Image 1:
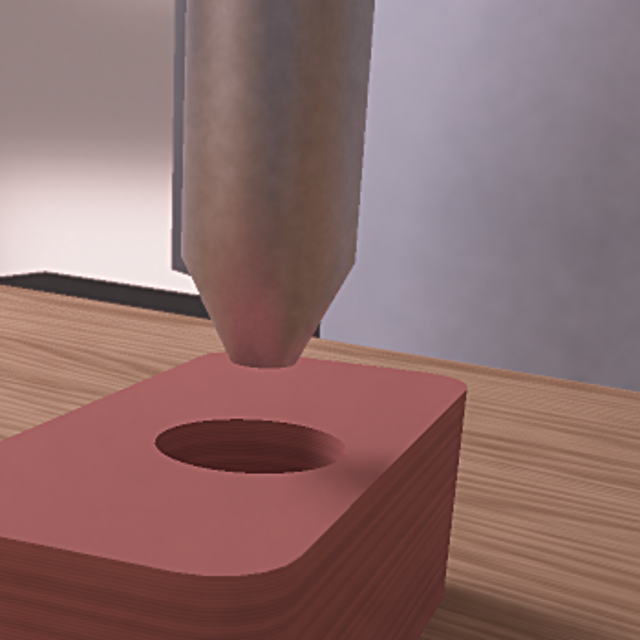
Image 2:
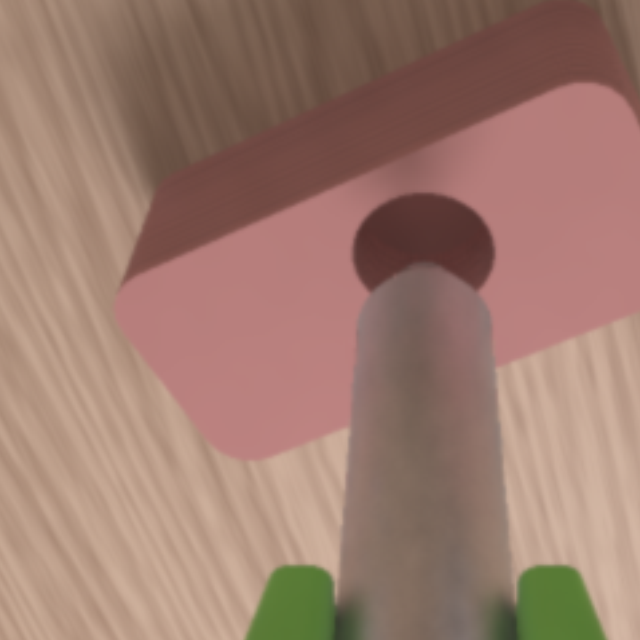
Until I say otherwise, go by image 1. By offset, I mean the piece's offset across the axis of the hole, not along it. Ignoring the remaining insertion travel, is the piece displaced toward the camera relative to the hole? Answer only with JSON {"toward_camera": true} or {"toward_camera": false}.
{"toward_camera": true}

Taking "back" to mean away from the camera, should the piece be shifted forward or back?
back

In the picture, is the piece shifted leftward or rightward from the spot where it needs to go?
It's shifted rightward.

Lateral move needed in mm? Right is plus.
-1.0 mm

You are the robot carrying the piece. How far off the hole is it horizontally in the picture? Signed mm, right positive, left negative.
+1.0 mm
